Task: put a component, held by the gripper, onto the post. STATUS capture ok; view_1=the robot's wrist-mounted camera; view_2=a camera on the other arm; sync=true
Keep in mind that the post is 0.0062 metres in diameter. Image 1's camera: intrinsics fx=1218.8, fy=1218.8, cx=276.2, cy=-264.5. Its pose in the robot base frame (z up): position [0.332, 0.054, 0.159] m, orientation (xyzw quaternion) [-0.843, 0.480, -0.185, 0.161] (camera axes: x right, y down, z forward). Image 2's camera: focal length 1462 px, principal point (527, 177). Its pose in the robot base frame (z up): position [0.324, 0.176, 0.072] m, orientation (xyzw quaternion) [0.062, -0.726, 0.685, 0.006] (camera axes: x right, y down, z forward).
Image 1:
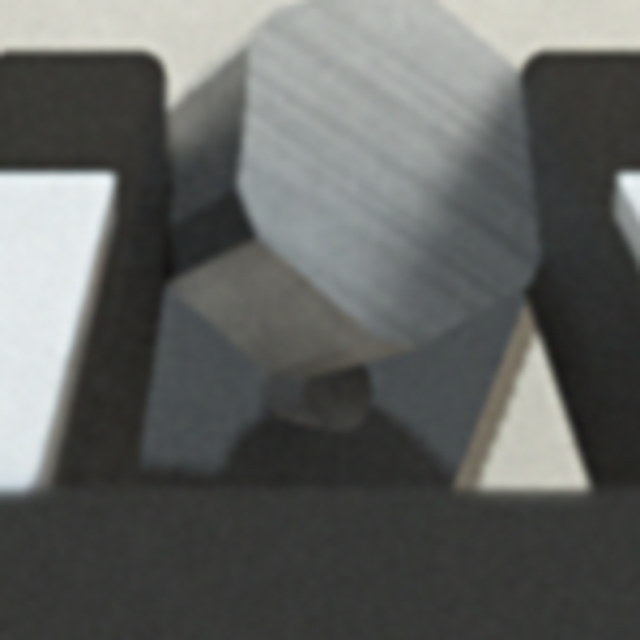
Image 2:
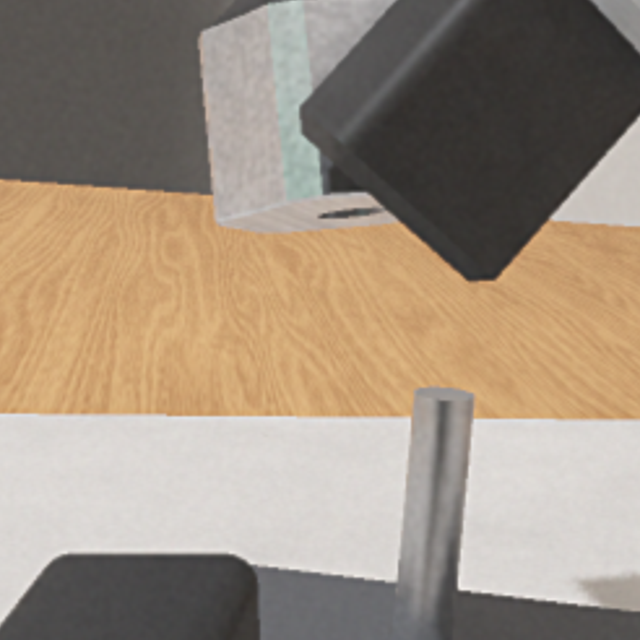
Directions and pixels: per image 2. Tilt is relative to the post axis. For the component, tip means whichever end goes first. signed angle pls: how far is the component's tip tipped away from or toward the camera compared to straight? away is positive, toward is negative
-12°
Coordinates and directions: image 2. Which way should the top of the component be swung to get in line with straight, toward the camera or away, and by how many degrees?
Toward the camera, 12°
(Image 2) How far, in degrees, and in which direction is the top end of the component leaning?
11° to the left
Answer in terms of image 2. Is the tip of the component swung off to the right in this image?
Yes.
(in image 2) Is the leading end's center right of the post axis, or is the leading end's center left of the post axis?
left
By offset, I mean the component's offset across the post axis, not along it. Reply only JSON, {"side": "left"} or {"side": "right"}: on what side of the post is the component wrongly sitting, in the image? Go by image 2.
{"side": "left"}
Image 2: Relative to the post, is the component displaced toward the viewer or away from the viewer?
Toward the viewer
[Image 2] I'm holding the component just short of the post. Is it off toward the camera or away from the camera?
It's off toward the camera.
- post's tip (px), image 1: (338, 391)
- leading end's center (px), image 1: (292, 201)
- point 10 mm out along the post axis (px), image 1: (363, 394)
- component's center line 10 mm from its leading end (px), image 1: (350, 170)
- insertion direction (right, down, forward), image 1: [-0.16, 0.45, 0.88]
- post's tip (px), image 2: (444, 393)
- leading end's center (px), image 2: (352, 213)
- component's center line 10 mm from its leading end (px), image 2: (341, 106)
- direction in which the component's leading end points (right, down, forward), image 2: [0.12, 0.98, -0.13]
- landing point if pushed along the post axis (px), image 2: (335, 411)
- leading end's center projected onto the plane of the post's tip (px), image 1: (258, 223)
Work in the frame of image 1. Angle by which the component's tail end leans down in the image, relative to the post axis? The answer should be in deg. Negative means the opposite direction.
-7
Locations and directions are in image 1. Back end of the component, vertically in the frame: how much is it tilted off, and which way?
7°, up
